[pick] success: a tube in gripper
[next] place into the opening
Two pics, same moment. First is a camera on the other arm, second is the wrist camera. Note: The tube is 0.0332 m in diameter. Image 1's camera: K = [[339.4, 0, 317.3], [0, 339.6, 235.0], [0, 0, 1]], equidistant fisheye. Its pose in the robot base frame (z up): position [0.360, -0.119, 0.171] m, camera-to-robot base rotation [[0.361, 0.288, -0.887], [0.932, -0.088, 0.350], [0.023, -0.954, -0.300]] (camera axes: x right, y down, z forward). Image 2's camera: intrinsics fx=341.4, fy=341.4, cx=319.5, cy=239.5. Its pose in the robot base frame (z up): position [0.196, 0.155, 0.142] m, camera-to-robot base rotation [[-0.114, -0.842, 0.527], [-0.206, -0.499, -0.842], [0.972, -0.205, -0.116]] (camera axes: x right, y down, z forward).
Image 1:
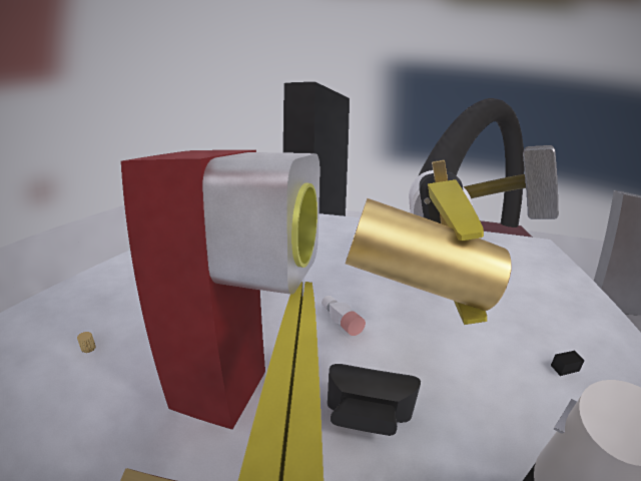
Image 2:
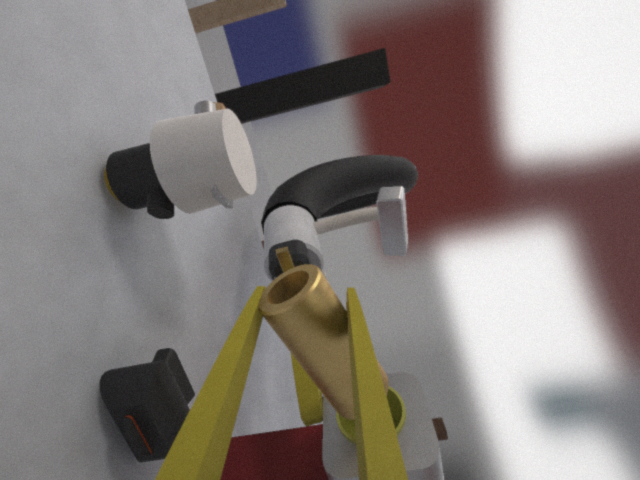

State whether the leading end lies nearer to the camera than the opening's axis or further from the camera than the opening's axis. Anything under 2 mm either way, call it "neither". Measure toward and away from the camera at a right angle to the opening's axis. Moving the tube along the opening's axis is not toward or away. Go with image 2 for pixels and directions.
nearer
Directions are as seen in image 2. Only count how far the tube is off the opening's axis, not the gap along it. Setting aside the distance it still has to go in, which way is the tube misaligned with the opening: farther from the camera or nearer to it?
Nearer
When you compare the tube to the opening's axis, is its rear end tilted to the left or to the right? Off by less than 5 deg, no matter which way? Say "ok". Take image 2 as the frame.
left
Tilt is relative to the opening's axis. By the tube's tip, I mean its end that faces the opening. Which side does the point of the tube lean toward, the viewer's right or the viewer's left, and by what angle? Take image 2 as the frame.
The viewer's right, 15°
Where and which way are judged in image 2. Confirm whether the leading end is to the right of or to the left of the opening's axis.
left
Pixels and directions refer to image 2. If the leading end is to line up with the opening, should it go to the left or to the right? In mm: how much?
2 mm right
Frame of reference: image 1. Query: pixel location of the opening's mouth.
[308, 225]
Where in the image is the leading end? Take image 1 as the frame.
[356, 230]
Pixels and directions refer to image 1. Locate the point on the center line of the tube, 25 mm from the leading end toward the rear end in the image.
[404, 247]
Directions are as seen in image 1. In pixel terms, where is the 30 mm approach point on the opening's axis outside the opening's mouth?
[371, 230]
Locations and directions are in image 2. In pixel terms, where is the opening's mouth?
[369, 410]
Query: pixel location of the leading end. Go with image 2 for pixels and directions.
[359, 389]
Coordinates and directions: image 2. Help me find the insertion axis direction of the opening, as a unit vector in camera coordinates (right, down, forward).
[0.23, 0.88, 0.41]
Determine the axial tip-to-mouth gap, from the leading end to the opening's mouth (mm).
22
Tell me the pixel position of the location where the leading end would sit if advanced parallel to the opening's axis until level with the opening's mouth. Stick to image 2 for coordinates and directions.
[367, 417]
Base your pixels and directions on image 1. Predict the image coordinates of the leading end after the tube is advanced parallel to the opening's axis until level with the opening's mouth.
[310, 227]
